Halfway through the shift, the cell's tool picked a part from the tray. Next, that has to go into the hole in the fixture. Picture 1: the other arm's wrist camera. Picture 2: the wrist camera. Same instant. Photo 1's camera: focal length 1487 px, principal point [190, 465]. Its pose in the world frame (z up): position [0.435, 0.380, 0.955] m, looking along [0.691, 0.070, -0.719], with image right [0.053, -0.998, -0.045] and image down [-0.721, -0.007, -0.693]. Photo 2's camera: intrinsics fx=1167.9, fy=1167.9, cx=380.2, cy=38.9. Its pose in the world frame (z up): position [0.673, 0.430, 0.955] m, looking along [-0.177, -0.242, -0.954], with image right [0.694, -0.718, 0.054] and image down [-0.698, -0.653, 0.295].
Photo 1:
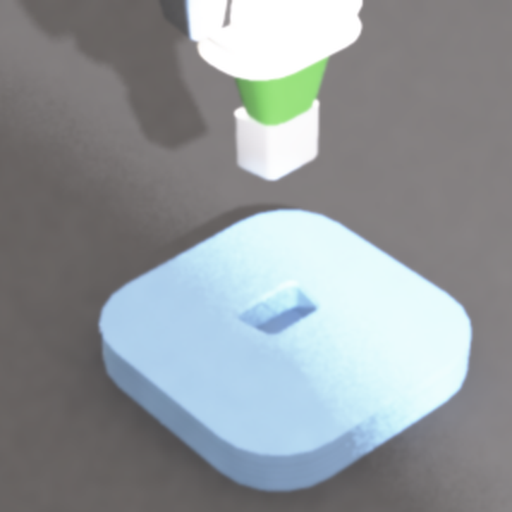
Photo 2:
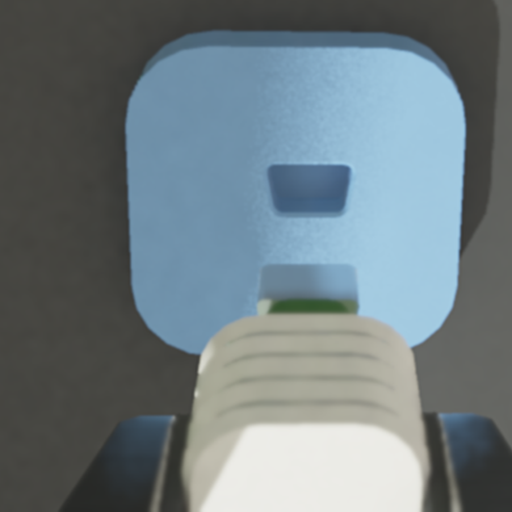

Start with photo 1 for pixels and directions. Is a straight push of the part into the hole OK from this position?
Yes. It's lined up and straight, so push it straight in.
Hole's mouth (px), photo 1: [280, 308]
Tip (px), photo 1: [279, 158]
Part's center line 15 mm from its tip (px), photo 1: [279, 69]
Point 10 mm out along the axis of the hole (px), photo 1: [279, 259]
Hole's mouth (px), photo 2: [309, 190]
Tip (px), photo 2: [308, 288]
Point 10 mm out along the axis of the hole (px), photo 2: [309, 220]
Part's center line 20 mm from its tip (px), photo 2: [307, 382]
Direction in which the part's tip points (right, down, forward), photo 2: [-0.05, -0.30, 0.95]
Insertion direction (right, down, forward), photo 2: [-0.05, -0.30, 0.95]
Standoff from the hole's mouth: 28.9 mm
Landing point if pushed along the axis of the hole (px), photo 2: [309, 190]
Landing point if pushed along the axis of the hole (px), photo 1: [280, 308]
